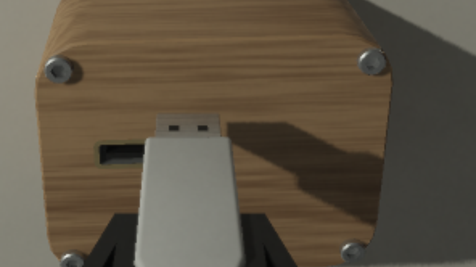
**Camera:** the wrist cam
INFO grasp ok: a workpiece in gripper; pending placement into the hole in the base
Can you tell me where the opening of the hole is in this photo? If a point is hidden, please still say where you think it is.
(128, 153)
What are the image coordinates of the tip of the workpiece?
(188, 123)
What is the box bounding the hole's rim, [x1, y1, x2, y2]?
[98, 143, 158, 164]
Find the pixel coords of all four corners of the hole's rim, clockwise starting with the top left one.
(98, 145), (157, 143), (158, 162), (99, 164)
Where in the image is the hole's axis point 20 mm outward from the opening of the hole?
(126, 214)
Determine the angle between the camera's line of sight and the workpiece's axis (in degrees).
30°
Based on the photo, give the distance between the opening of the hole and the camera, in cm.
15.7 cm
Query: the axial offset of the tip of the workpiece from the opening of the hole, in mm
10.7 mm
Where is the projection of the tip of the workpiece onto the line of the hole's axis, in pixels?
(127, 184)
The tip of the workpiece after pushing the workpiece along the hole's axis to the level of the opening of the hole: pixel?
(185, 96)
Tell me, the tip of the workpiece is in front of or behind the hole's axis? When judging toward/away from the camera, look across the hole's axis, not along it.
in front
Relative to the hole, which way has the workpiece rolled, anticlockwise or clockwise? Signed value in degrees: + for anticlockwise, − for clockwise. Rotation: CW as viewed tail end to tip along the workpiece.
0
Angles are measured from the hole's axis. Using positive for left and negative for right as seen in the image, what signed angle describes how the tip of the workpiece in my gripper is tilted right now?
-3°
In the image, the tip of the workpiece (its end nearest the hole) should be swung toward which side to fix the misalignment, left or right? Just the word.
left
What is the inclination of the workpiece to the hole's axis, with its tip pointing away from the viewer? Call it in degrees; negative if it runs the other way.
1
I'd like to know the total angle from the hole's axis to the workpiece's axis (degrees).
3°
